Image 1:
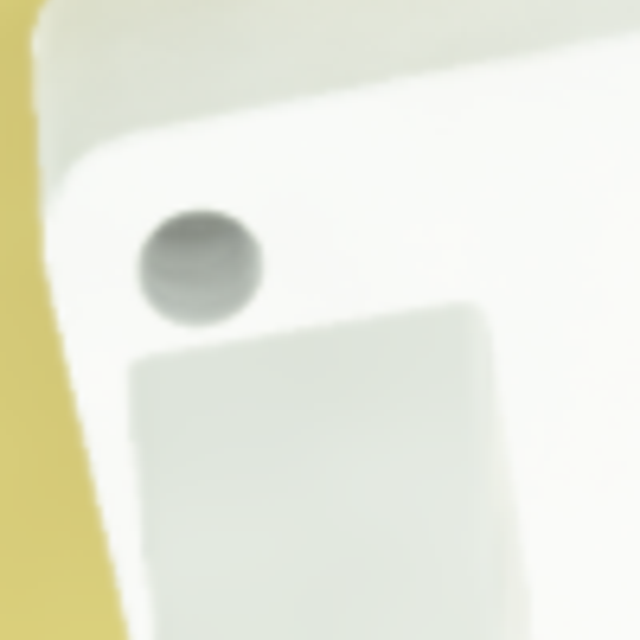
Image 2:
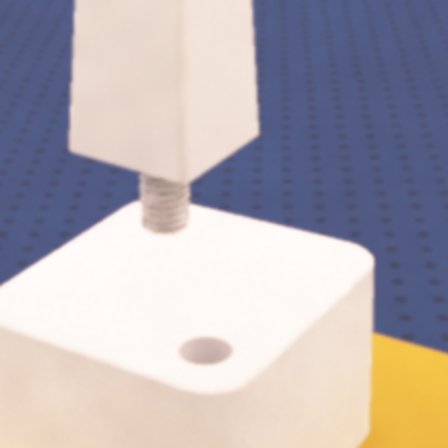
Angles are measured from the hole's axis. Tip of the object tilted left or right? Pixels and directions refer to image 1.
Right

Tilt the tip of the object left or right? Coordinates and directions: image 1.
Left

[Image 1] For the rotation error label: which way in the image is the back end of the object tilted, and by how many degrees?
Left, 3°

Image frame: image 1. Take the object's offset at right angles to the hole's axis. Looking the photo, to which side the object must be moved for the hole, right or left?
Left

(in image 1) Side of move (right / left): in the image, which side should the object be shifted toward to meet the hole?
Left
